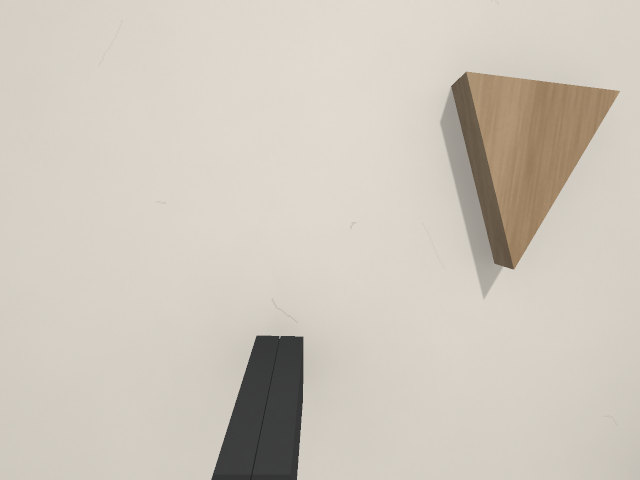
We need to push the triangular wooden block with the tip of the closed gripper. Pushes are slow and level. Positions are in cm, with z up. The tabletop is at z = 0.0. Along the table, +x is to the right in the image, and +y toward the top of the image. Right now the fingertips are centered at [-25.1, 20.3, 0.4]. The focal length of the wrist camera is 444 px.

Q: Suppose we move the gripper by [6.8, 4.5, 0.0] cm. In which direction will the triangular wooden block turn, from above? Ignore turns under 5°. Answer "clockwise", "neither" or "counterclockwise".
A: counterclockwise
